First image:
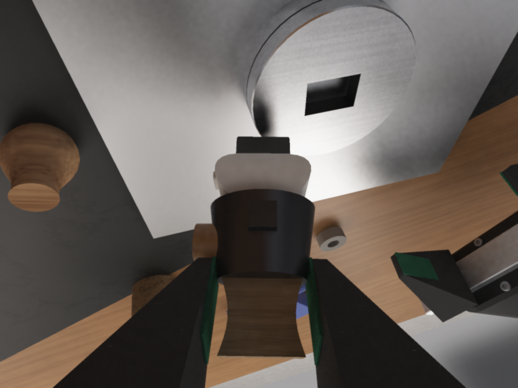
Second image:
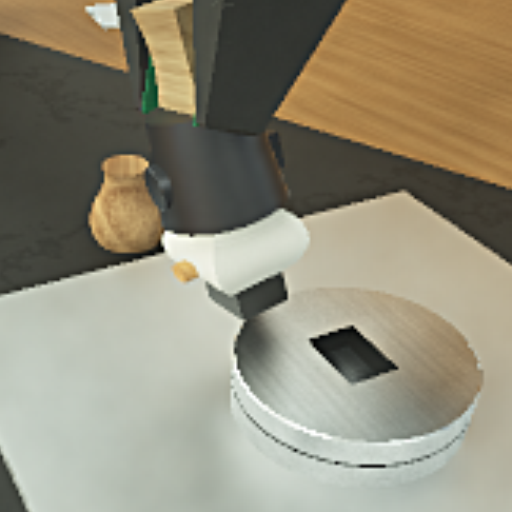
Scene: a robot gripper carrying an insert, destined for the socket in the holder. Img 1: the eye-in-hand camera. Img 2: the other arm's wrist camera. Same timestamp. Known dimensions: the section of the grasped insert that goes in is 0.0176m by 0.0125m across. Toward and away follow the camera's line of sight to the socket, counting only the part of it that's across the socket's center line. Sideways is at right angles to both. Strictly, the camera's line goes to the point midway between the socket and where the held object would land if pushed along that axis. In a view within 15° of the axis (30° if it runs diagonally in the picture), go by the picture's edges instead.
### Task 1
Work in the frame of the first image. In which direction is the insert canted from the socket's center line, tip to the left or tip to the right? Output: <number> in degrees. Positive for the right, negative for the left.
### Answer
18
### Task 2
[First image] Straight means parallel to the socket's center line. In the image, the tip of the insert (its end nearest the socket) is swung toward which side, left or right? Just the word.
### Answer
right
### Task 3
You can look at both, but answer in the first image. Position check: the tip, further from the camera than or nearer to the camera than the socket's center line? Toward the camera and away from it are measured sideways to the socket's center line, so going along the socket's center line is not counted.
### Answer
further
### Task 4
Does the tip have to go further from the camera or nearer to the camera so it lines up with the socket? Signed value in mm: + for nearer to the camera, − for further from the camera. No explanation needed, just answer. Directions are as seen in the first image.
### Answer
2.9
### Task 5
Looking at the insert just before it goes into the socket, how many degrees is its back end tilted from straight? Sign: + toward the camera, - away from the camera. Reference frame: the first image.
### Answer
-4°
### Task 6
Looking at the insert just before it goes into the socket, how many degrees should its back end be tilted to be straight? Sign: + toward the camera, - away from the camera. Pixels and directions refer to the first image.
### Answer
+4°
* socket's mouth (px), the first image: [331, 95]
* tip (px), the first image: [263, 146]
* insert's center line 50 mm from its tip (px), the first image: [261, 293]
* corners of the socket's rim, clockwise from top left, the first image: [307, 83], [361, 73], [353, 106], [304, 116]
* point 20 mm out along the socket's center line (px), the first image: [356, 135]
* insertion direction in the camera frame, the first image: [-0.25, -0.76, 0.59]
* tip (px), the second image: [248, 300]
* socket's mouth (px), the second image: [352, 353]
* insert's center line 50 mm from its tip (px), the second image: [192, 89]
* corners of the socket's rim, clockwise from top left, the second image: [306, 339], [352, 325], [399, 368], [351, 385]
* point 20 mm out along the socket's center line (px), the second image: [365, 280]
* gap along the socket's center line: 3.5 mm
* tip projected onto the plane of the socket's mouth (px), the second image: [247, 312]
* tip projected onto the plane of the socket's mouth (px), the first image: [260, 140]
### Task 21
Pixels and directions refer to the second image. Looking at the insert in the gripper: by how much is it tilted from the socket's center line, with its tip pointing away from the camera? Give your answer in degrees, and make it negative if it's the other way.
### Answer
-6
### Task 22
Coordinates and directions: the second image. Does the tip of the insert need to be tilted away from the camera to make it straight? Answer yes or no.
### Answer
yes
